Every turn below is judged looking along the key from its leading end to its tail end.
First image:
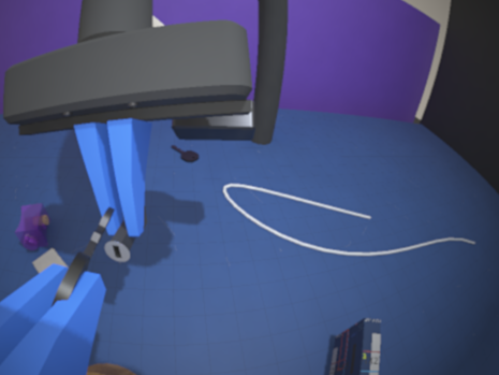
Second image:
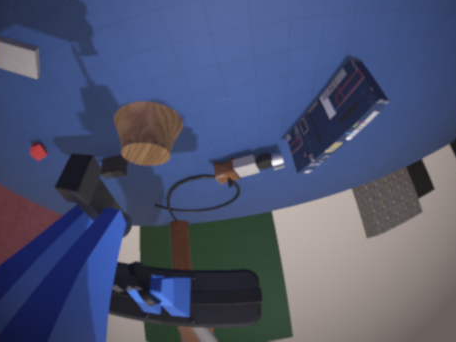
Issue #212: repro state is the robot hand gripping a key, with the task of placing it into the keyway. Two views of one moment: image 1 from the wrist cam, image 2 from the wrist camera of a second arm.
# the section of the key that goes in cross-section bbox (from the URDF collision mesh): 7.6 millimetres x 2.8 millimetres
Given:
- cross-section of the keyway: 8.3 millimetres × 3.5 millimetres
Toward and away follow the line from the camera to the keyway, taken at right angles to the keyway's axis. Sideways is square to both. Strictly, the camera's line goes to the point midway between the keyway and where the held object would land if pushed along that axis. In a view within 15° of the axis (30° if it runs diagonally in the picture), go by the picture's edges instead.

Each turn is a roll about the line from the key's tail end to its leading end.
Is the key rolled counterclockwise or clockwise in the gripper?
counterclockwise

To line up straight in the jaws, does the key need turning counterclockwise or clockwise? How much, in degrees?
29.7° clockwise

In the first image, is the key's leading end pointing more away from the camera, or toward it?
away
